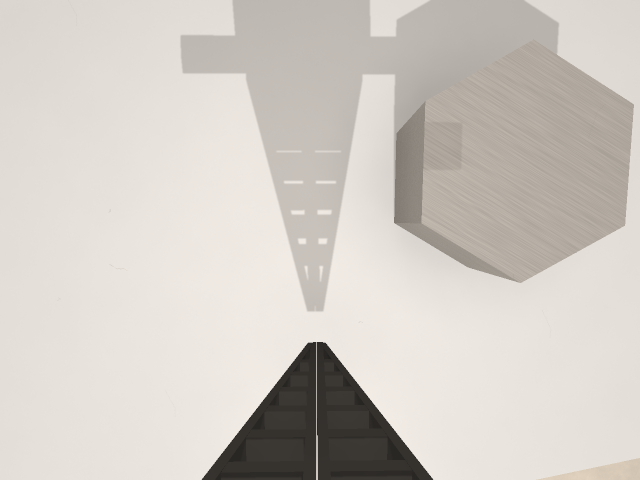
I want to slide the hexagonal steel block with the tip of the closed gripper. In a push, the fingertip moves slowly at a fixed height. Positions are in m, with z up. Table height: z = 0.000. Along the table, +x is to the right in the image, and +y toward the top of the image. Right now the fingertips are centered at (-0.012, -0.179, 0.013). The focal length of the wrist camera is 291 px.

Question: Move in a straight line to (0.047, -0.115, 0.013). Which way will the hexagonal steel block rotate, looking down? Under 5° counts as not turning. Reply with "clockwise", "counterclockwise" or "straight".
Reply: straight
